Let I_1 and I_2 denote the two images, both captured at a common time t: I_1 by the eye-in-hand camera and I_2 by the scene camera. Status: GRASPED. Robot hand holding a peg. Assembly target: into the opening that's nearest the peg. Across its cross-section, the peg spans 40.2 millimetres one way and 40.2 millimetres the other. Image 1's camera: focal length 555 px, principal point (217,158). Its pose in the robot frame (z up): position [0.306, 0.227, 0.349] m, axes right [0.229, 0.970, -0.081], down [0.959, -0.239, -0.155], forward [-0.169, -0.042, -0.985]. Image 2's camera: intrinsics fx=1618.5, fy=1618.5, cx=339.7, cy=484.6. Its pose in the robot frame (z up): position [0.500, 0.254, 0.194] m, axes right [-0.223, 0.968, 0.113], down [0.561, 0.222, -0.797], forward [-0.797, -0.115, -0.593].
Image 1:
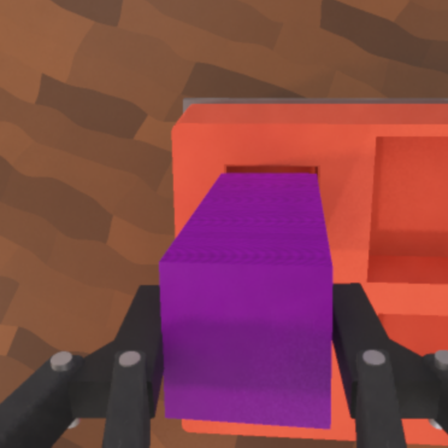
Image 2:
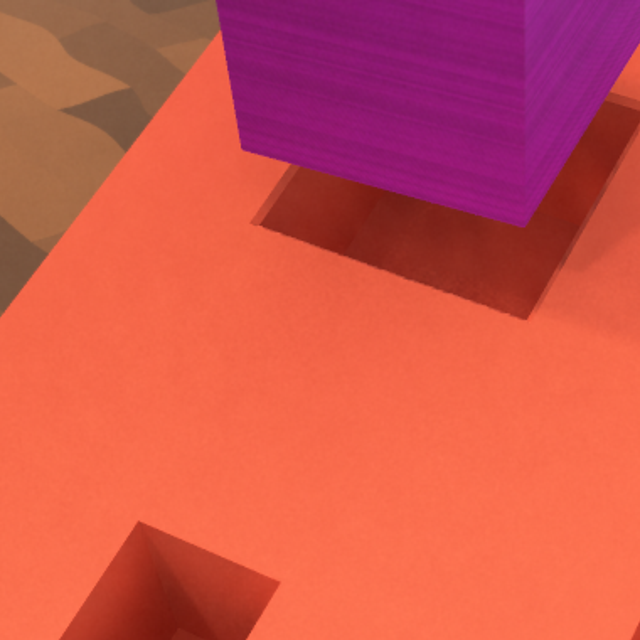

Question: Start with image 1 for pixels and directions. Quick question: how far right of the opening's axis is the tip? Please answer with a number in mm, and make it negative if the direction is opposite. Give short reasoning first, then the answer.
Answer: Tip at (268,219), opening at (271,210)
Gap along the axis ≈ 12.5 mm
Pushed straight in, it lands at (268,209)
Its miss has a component of 2.6 px left
Scale that way ≈ 2.23 px/mm
Offset = 2.6 / 2.23 = 1.2 mm
=> -1.2
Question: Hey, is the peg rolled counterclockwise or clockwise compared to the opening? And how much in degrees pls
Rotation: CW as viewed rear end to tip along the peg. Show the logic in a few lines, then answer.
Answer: Across its tip, its midline runs from (222,218) to (316,220)
Matched to the opening, that would run from (222,217) to (316,221)
So it's rolled about 1° counterclockwise
=> 1° counterclockwise
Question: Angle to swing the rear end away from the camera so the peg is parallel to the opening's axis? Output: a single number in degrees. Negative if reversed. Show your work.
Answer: Tip at (268,219)
50 mm back along its center line: (261,259)
If it were straight, that would be at (269,273)
The difference has a component of 13.8 px towards the camera
At about 2.68 px/mm, that's 13.8 / 2.68 = 5.1 mm
Its rear end leans asin(5.1 / 50) = 6° that way, so its tip points away from the camera
=> 6
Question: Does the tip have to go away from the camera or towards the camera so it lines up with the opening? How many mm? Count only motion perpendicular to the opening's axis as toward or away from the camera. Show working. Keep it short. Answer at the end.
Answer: Image 1: tip at (268,219), opening at (271,210)
Image 2: tip at (445,93), opening at (454,163)
Let g be the gap along the axis, d the offset away from image 1's camera, and s the offset to the right in image 1
s ≈ -1.2 mm
In image 1 it looks 3.9 mm out along the axis: 0.35 g + 0.94 d + 0.01 s = 3.9
In image 2 it looks 9.2 mm out along the axis: 0.68 g - 0.66 d - 0.32 s = 9.2
Solving: g = 12.5 mm, d = -0.5 mm
=> 0.5 mm away
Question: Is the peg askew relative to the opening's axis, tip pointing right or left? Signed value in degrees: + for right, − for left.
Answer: 3
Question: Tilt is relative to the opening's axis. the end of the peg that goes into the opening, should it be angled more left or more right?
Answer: left
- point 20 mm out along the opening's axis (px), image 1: (271,227)
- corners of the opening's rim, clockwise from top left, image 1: (226,166), (318,167), (315,252), (226,250)
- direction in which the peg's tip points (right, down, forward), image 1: [0.14, -0.16, 0.98]
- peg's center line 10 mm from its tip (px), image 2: (442,30)
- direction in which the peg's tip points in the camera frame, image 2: [0.09, 0.62, 0.78]
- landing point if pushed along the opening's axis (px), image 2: (447,158)
